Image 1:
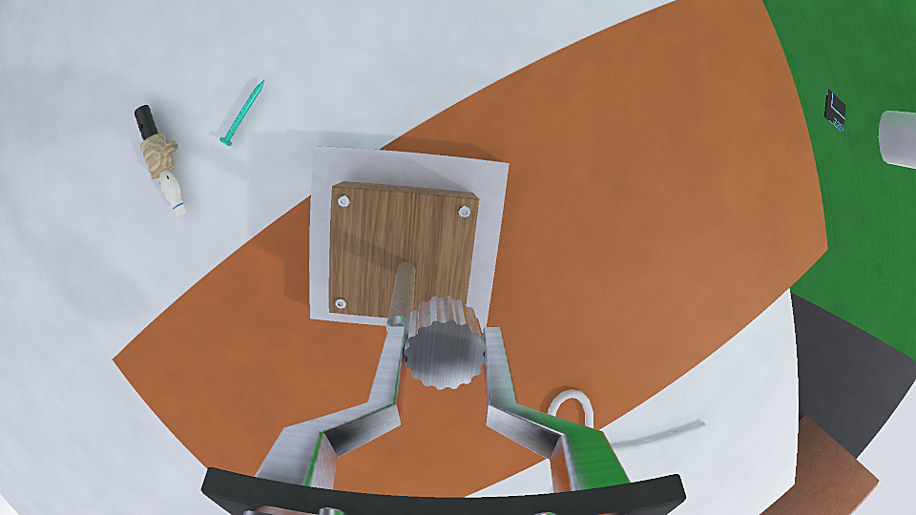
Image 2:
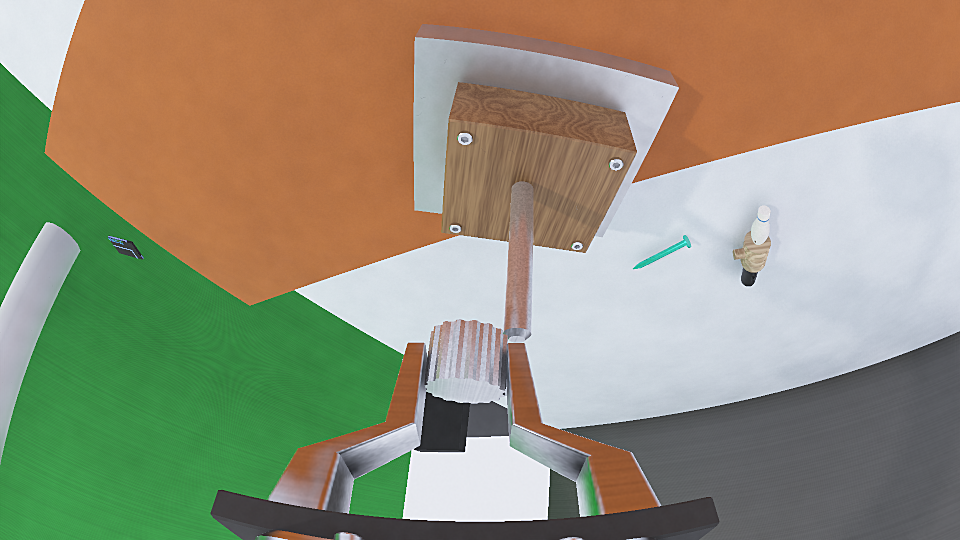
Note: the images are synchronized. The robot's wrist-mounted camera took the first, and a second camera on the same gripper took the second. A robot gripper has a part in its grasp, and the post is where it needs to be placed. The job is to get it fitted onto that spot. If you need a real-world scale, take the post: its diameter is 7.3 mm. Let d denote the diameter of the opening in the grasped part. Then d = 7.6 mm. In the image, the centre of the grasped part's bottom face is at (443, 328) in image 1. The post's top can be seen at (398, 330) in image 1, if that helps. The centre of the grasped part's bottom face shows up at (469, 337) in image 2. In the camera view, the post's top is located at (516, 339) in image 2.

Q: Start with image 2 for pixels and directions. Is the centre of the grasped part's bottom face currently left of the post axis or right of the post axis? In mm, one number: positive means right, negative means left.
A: -12.1
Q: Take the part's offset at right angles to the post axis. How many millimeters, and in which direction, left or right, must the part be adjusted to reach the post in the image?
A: 12.1 mm, right
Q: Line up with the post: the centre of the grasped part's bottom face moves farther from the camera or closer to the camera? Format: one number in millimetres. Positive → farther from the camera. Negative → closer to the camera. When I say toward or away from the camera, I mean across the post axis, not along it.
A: -0.3
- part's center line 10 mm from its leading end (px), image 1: (444, 347)
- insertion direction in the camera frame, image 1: [-0.09, -0.27, 0.96]
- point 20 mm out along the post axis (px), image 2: (512, 415)
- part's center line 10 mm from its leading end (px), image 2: (466, 374)
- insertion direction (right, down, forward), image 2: [0.09, -0.83, 0.56]
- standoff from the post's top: 0.4 mm
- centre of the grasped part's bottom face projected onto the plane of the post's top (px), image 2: (469, 336)
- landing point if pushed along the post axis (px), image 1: (443, 328)
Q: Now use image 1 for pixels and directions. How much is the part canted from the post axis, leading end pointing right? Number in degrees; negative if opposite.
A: +1
